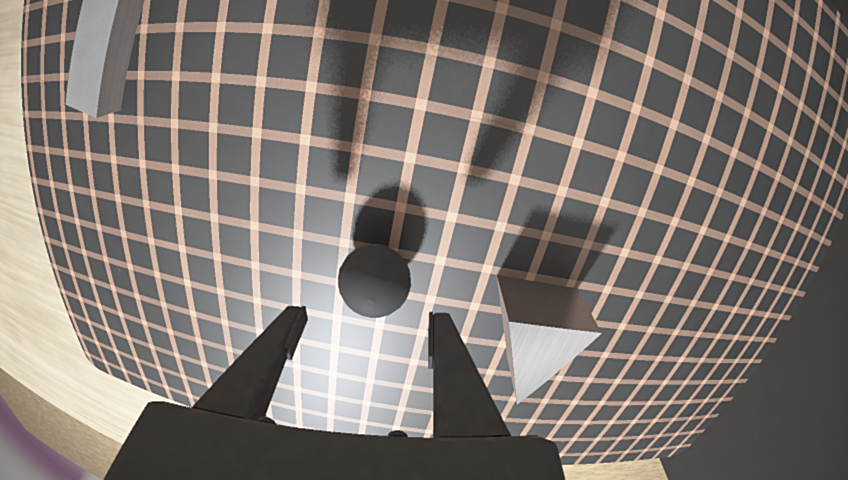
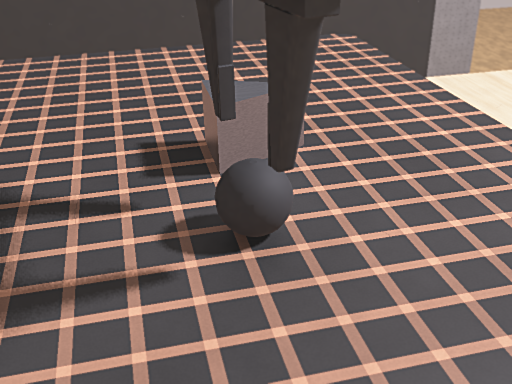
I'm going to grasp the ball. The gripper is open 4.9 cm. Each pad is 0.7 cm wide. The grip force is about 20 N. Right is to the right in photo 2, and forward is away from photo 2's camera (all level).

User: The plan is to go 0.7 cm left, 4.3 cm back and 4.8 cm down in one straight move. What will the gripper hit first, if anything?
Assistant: The ball
